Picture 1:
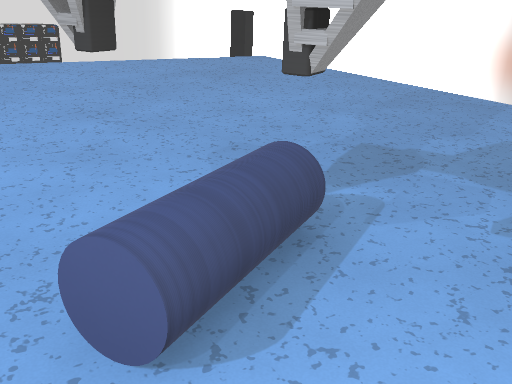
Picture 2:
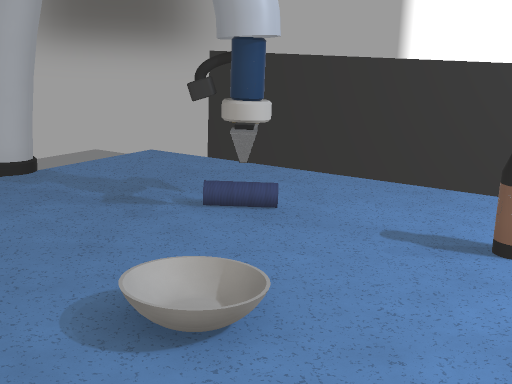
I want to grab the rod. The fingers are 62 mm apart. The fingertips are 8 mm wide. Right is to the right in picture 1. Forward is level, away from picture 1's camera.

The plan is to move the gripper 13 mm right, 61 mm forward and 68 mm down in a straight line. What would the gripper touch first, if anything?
The rod
